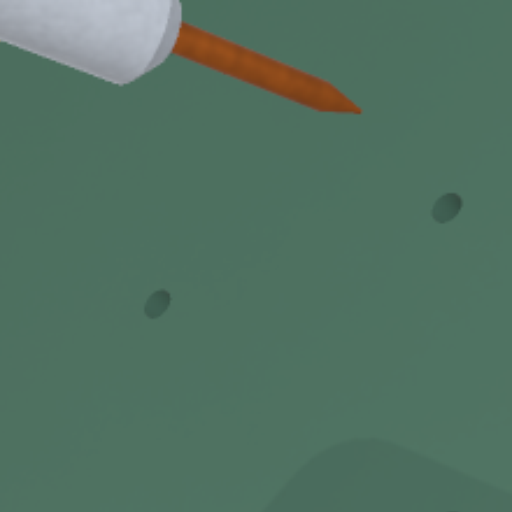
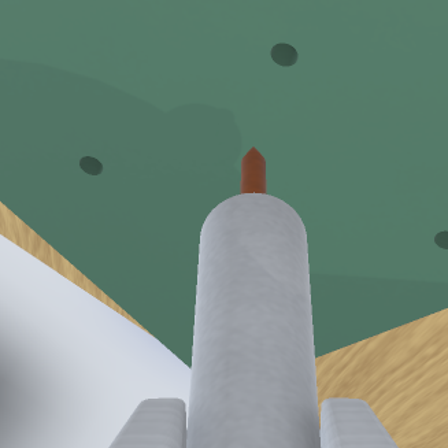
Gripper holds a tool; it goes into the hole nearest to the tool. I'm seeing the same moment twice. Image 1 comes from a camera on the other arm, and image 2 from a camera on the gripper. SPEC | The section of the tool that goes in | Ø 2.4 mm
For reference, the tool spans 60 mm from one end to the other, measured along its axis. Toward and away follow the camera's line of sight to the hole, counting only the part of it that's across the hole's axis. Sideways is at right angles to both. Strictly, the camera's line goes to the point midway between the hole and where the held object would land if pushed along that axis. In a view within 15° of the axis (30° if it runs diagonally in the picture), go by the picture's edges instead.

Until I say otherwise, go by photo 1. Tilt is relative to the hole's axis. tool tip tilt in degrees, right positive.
20.7
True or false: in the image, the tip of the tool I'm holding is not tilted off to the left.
True
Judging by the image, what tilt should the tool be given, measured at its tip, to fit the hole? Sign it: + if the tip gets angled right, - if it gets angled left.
-20.7°
